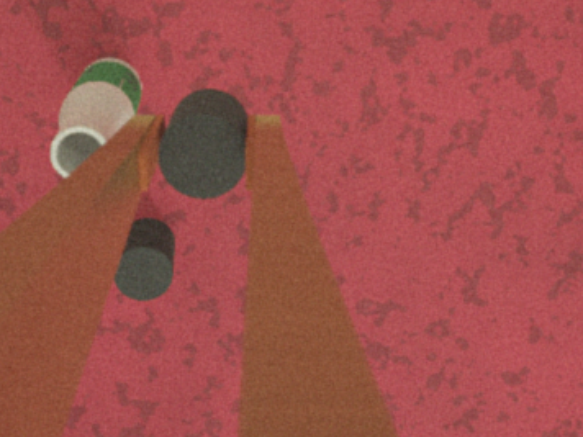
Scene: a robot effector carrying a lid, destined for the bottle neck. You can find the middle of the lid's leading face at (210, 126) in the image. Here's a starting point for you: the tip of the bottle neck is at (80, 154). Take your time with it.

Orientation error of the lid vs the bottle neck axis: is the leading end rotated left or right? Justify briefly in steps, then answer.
Leading end at (210, 126)
20 mm back along its center line: (202, 156)
If it were straight, that would be at (211, 157)
The difference has a component of 8.4 px left
At about 5.18 px/mm, that's 8.4 / 5.18 = 1.6 mm
Its back end leans asin(1.6 / 20) = 5° that way, so its leading end points right
Answer: right
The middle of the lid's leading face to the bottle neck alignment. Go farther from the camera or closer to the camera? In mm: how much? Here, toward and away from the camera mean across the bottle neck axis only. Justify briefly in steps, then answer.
Leading end at (210, 126), bottle neck at (80, 154)
Gap along the axis ≈ 3.7 mm
Pushed straight on, it lands at (209, 121)
Its miss has a component of 59.9 px closer to the camera
Scale that way ≈ 4.26 px/mm
Offset = 59.9 / 4.26 = 14.1 mm
Answer: farther, 14.1 mm
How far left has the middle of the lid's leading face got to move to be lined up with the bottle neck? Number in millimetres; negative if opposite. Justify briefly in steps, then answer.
Leading end at (210, 126), bottle neck at (80, 154)
Gap along the axis ≈ 3.7 mm
Pushed straight on, it lands at (209, 121)
Its miss has a component of 119.2 px right
Scale that way ≈ 4.53 px/mm
Offset = 119.2 / 4.53 = 26.3 mm
Answer: 26.3
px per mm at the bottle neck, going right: 4.6
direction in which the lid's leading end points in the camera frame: [0.00, -0.25, 0.97]
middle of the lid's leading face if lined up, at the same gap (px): (77, 160)
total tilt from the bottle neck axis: 5°
